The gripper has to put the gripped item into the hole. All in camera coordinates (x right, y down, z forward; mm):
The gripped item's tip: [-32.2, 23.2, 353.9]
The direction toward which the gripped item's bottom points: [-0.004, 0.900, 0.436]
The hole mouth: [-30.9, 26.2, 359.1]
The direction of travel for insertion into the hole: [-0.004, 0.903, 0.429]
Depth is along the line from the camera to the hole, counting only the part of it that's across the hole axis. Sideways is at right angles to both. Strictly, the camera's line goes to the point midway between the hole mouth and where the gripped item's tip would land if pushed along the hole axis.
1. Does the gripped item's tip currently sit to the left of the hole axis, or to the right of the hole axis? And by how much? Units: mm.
left, 2 mm
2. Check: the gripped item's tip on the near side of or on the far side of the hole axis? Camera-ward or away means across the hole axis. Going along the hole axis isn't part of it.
near side
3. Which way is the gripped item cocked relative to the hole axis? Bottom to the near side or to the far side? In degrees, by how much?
0 degrees
